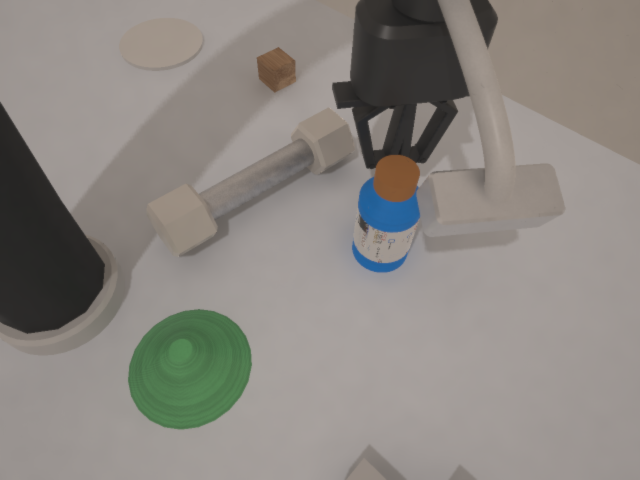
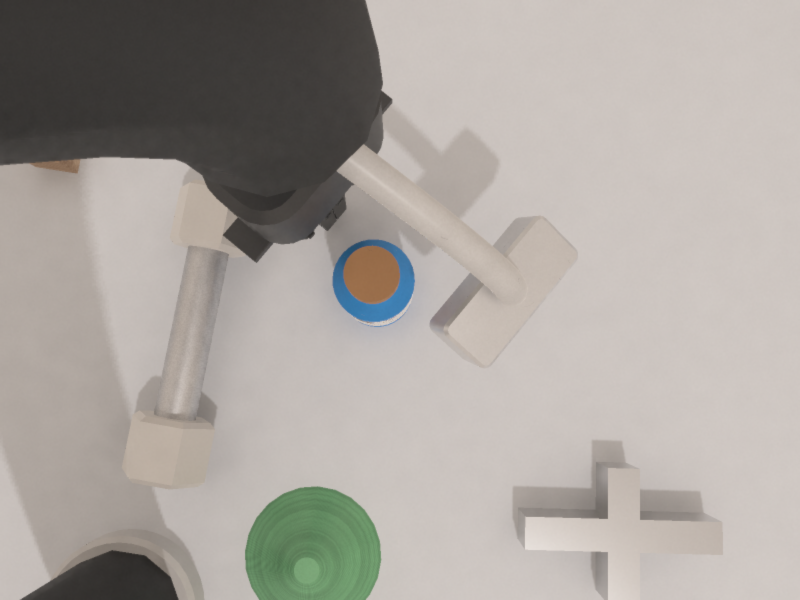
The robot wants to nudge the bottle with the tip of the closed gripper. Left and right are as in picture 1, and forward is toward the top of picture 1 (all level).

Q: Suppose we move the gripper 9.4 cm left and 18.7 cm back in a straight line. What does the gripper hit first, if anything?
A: The bottle
